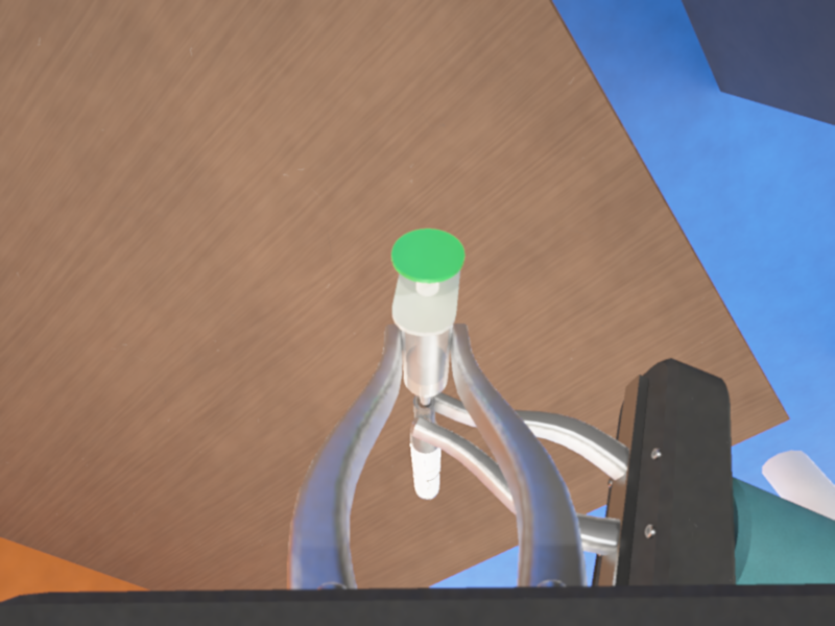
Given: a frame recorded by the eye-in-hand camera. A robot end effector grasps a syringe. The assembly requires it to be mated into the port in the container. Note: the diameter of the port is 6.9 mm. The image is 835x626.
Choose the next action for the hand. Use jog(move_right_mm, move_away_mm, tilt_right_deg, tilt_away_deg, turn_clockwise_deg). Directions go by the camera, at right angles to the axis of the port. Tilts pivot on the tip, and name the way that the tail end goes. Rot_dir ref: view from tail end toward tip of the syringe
jog(-0.4, 3.2, -1, -2, 0)
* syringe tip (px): x=425, y=400
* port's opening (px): x=424, y=401
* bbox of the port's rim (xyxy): [416, 394, 431, 408]
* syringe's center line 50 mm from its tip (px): x=426, y=333
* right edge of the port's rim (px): x=431, y=401
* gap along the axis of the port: 7 mm
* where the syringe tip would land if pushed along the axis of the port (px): x=425, y=407
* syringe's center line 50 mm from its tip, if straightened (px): x=423, y=336
